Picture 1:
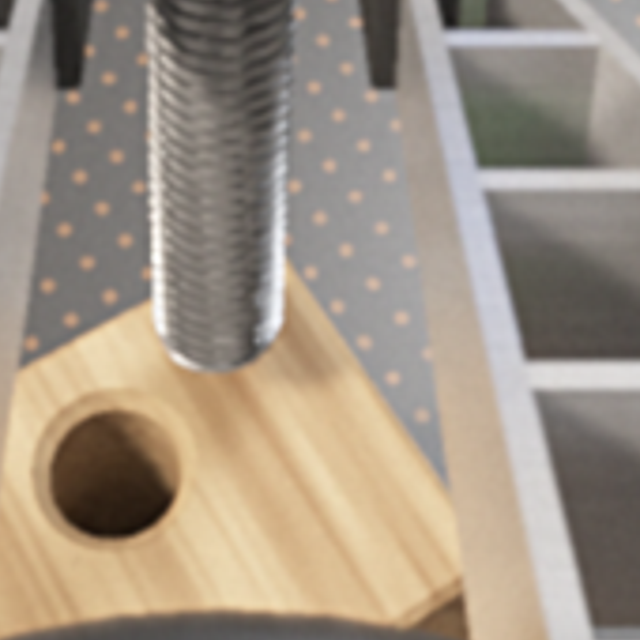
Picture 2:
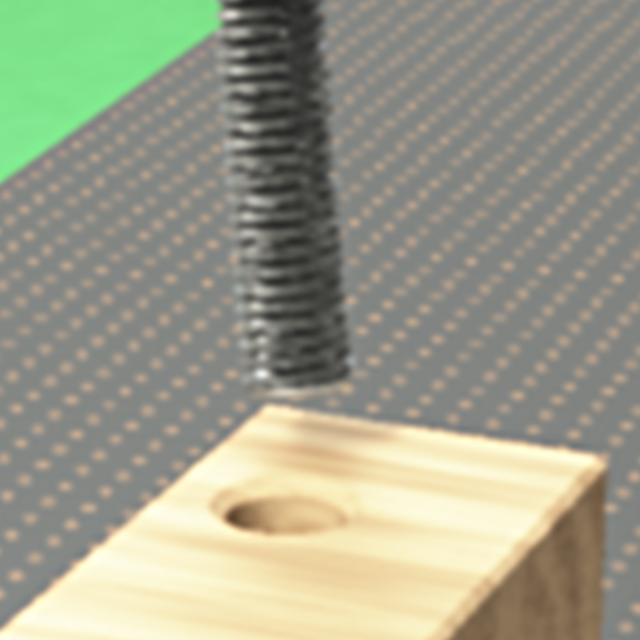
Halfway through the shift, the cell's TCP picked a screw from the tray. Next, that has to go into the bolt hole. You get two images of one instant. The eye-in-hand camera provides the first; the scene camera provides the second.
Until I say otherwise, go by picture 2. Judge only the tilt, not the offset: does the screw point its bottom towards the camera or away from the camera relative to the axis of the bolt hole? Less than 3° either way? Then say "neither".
Towards
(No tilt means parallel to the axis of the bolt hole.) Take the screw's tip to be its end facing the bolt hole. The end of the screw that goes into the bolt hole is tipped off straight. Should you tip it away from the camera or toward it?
away
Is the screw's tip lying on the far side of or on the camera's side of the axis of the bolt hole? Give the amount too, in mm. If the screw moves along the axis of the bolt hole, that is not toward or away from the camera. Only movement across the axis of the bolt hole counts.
Far side, 19 mm
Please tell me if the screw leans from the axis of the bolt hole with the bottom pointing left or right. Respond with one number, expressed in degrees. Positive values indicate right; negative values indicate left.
+4
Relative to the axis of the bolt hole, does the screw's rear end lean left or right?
Left
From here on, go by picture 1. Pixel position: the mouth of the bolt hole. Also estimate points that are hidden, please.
[114, 466]
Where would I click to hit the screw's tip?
[217, 324]
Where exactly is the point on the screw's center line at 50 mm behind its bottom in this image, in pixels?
[222, 45]
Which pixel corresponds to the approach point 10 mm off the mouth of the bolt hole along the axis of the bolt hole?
[110, 433]
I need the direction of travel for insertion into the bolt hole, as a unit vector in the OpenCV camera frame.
[0.00, 0.66, 0.75]
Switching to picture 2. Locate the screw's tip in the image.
[300, 385]
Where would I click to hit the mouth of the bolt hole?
[285, 505]
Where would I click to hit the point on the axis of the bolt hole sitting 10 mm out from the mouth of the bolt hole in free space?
[285, 437]
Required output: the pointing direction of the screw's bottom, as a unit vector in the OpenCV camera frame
[0.09, 0.97, 0.24]
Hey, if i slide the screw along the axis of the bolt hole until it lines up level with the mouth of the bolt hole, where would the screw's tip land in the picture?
[300, 452]
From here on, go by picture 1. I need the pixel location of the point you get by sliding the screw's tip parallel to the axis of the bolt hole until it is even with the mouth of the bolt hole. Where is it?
[217, 360]
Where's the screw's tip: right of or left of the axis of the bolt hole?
Right
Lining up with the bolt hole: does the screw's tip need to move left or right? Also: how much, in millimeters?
Left, 14 mm
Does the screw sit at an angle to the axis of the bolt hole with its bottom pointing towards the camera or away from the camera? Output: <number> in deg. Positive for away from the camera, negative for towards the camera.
-9
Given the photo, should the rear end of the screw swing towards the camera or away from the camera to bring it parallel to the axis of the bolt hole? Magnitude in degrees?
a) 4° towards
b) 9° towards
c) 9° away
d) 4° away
b
